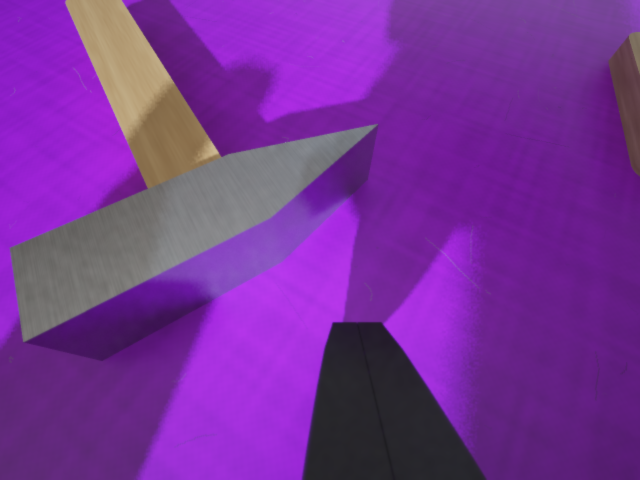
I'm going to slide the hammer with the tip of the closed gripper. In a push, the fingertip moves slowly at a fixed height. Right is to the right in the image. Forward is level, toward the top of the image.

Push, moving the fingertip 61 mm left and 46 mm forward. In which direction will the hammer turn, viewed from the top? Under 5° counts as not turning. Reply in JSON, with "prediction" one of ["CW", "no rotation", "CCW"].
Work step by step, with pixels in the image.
The push goes from (355, 343) to (186, 214).
In the image, it goes mostly left.
The center of mass is at (198, 218). Projected to the push's height, it's at (201, 222).
The push's line passes through the center of mass.
Pushing left, through the center of mass, slides it with almost no turn.
Answer: {"prediction": "no rotation"}

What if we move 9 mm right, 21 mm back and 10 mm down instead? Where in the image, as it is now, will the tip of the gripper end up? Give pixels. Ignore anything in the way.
(385, 422)

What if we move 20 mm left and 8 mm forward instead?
(289, 318)

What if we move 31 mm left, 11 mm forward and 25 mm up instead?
(238, 274)

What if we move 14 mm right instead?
(402, 343)
